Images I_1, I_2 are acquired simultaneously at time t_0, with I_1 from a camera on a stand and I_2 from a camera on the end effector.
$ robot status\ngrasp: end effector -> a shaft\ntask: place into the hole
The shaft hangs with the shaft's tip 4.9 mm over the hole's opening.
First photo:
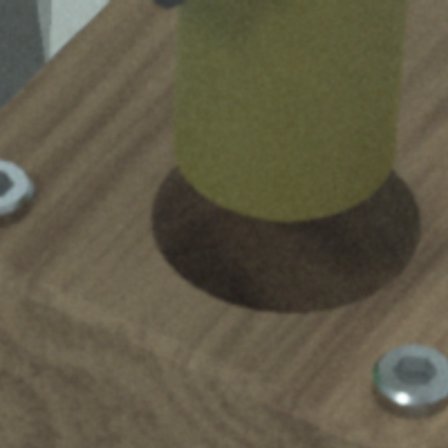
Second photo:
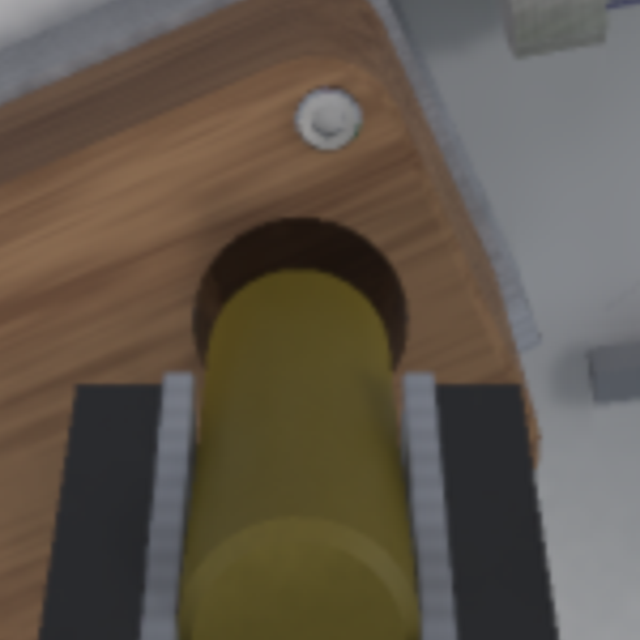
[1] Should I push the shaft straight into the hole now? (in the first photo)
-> Yes. It's lined up and straight, so slide it straight in.
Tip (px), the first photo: (283, 156)
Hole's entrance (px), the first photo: (285, 220)
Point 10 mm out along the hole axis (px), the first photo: (292, 105)
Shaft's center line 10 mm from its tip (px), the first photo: (290, 39)
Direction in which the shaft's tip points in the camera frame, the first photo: [0.00, 0.67, 0.74]
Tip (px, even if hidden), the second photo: (298, 353)
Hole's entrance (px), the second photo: (300, 321)
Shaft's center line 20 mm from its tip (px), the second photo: (298, 454)
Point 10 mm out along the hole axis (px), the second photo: (300, 366)
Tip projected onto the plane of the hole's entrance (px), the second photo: (298, 331)
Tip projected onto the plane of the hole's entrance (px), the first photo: (280, 211)
